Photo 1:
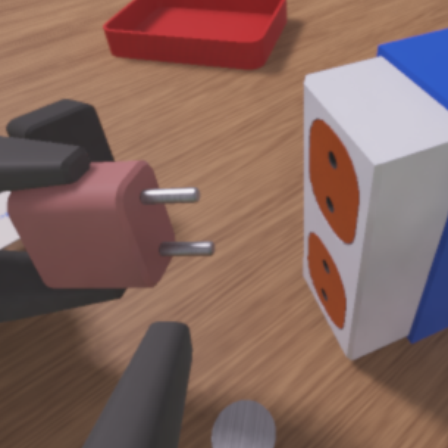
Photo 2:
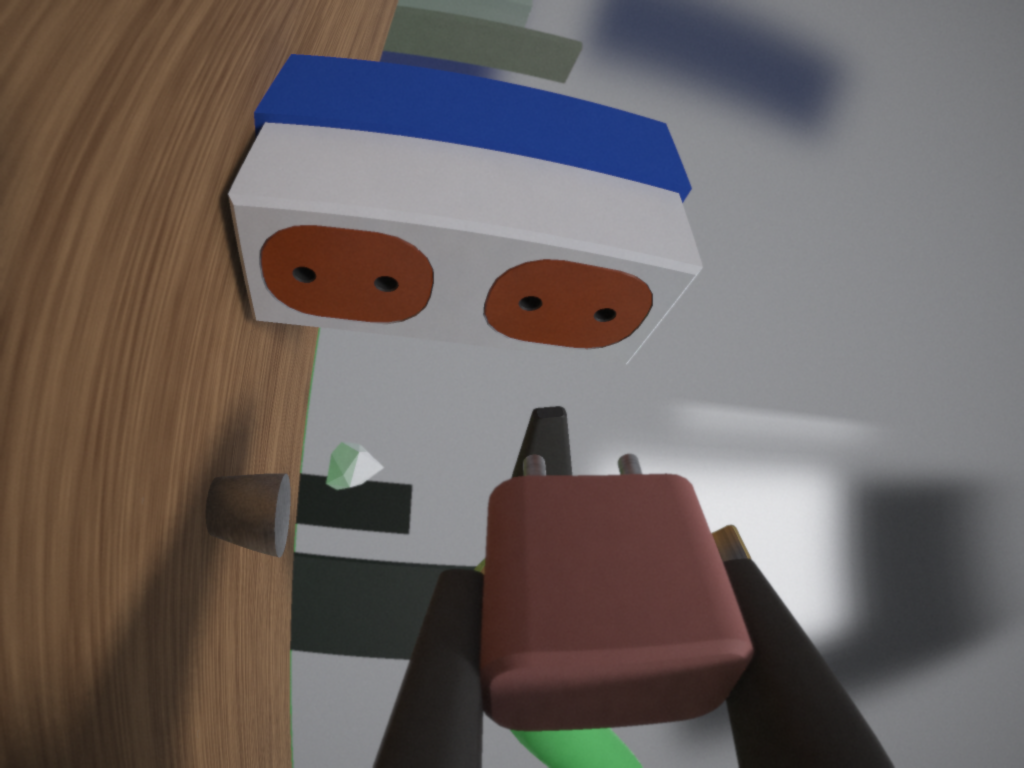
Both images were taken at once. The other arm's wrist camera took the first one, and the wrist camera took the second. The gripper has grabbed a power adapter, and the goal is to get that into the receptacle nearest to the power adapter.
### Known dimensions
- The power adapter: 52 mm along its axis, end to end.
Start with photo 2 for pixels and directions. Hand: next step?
Swing the power adapter's rear end 3.2° left and 29.9° farther from the camera, pivoting on its leading end. Roll it 14.1° clockwise, as seen from its rear end. Move the power adapter 0.0014 m farther from the camera. Then slide it straight in.
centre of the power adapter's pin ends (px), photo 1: [205, 222]
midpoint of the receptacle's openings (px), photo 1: [331, 183]
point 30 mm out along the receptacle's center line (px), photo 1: [237, 213]
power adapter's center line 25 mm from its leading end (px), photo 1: [126, 224]
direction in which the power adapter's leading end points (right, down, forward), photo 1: [0.98, -0.05, -0.20]
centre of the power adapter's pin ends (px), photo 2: [581, 461]
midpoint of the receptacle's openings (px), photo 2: [568, 309]
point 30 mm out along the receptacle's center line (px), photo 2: [579, 422]
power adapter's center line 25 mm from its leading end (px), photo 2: [596, 553]
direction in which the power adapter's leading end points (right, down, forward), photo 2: [0.00, -0.50, 0.87]
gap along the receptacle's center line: 0.0393 m
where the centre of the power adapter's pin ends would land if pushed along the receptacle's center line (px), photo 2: [567, 305]
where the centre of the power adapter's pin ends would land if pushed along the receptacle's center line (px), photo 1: [329, 182]
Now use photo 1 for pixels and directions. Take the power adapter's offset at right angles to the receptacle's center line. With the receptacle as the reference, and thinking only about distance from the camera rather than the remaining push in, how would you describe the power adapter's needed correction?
Closer to the camera
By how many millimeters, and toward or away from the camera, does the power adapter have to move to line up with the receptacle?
1.4 mm toward the camera.
